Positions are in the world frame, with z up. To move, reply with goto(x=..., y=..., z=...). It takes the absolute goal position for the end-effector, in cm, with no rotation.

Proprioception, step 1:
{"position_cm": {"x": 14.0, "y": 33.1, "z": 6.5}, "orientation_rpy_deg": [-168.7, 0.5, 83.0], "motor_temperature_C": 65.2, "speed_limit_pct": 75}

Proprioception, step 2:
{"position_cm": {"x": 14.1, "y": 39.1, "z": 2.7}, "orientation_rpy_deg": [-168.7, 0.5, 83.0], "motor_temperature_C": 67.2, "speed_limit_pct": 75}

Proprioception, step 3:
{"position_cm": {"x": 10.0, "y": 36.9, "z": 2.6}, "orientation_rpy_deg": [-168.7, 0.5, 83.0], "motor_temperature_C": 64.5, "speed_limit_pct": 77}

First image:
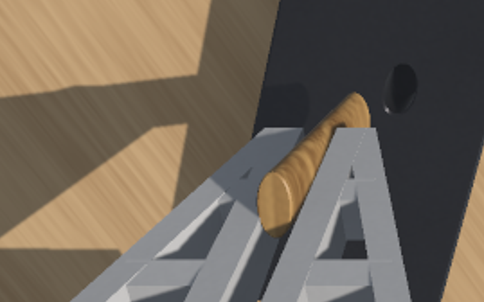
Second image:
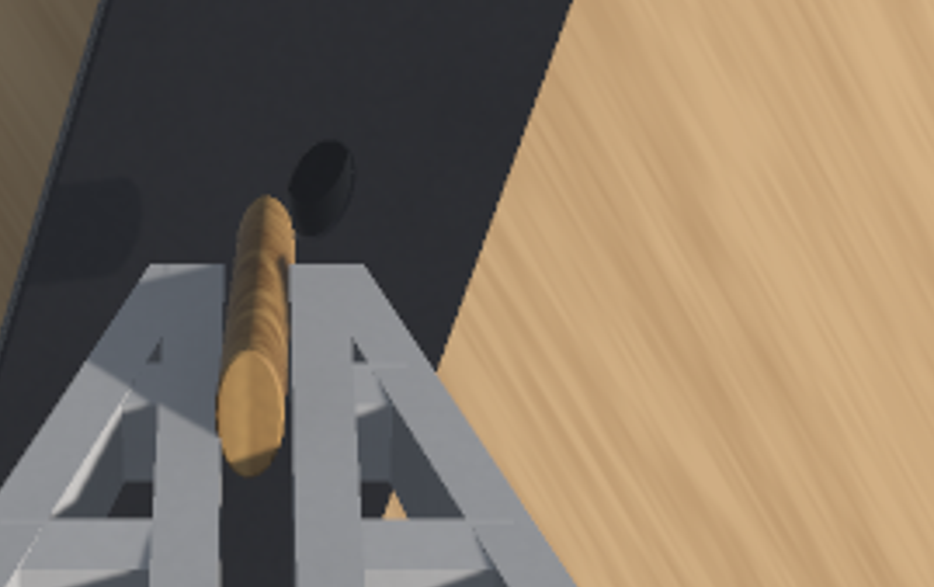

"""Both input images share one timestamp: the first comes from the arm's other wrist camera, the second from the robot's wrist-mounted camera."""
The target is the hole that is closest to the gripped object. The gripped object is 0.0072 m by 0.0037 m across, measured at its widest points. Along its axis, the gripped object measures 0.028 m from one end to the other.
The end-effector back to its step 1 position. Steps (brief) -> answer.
Now at {"x": 10.0, "y": 36.9, "z": 2.6}
Move by {"x": 4.0, "y": -3.8, "z": 3.9}
x: 10.0 + 4.0 = 14.0
y: 36.9 - 3.8 = 33.1
z: 2.6 + 3.9 = 6.5
Answer: goto(x=14.0, y=33.1, z=6.5)

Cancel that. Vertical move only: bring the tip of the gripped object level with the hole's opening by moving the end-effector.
goto(x=10.0, y=36.9, z=1.8)

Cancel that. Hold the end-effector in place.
goto(x=10.0, y=36.9, z=2.6)
